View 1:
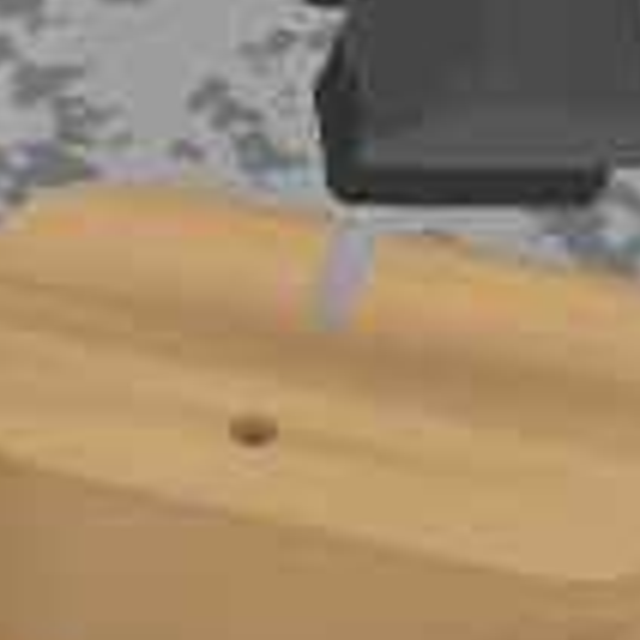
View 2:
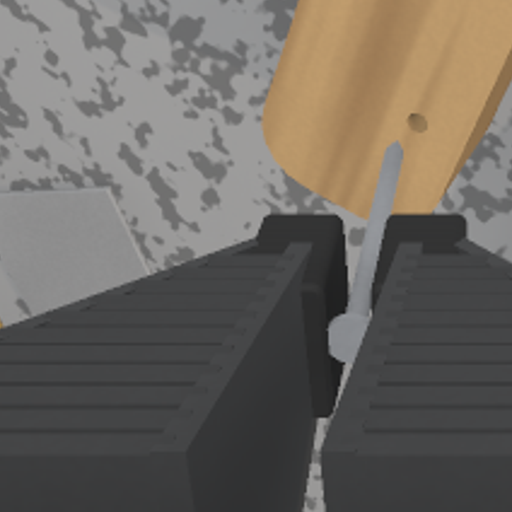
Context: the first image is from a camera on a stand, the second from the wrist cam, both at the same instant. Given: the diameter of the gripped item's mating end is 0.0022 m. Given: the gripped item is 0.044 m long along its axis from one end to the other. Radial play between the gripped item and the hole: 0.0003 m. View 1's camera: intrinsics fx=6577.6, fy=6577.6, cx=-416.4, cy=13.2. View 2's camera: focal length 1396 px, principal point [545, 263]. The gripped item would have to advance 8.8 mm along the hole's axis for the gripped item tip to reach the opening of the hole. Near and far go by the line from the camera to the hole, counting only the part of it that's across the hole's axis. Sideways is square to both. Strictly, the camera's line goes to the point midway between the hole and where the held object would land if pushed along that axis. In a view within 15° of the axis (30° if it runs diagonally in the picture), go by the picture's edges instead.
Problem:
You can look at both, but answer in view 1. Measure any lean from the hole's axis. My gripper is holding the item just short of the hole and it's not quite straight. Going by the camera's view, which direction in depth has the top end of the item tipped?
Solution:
Toward the camera
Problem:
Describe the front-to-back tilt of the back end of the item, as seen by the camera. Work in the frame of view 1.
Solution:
Leaning toward the camera
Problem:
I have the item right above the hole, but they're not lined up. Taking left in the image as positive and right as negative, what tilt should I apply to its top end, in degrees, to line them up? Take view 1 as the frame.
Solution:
12°
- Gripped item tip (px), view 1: [311, 328]
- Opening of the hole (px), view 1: [251, 429]
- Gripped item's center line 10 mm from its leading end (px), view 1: [357, 239]
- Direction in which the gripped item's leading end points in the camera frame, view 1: [-0.16, 0.53, 0.84]
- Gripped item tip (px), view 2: [396, 141]
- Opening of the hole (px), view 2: [417, 122]
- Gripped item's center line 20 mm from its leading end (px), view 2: [379, 218]
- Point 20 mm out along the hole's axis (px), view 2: [350, 212]
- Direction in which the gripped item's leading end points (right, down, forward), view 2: [0.00, -0.48, 0.88]
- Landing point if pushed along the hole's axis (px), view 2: [424, 104]
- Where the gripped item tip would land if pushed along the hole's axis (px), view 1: [304, 439]
